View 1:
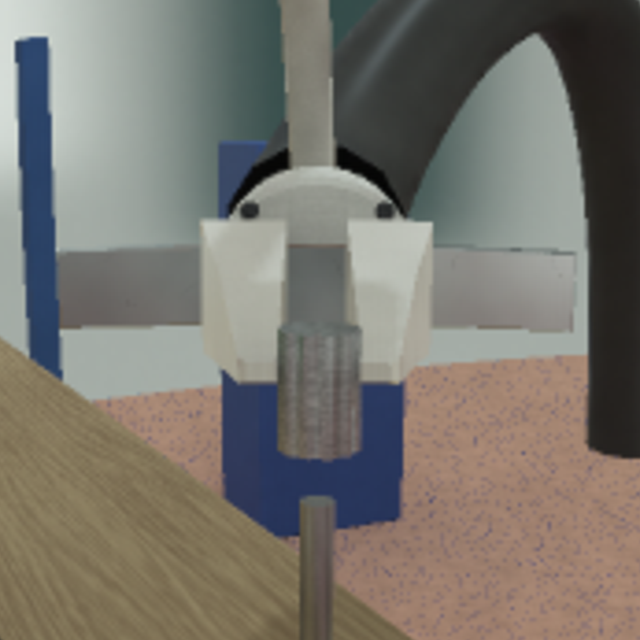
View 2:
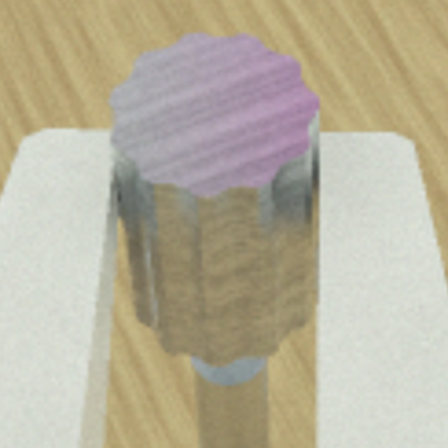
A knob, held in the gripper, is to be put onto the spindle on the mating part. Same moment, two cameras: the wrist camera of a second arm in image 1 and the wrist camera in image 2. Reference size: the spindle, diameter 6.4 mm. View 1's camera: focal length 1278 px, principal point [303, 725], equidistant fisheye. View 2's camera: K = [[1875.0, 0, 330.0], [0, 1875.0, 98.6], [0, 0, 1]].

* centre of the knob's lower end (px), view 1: [318, 448]
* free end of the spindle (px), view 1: [317, 500]
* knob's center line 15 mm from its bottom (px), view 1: [319, 367]
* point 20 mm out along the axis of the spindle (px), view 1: [318, 394]
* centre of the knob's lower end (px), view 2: [224, 286]
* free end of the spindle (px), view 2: [229, 351]
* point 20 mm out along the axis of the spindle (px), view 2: [221, 211]
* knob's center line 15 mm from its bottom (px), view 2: [217, 171]
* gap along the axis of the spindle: 10.0 mm
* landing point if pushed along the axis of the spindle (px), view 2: [228, 352]
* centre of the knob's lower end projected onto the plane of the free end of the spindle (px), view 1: [317, 500]

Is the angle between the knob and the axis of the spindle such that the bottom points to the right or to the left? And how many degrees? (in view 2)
0°
